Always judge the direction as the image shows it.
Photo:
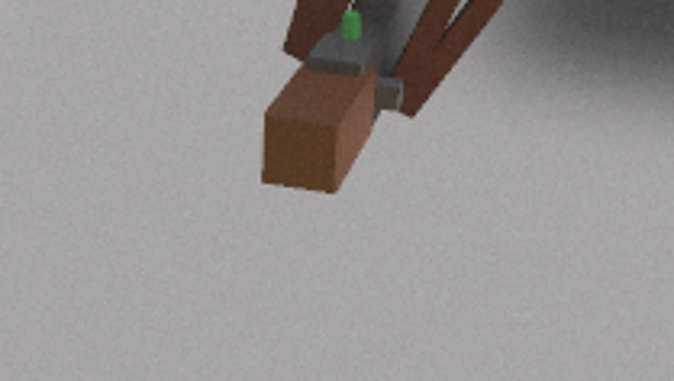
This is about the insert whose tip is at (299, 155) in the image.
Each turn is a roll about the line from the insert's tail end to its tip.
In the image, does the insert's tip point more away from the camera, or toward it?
toward

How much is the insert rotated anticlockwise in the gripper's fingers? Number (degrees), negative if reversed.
22.1
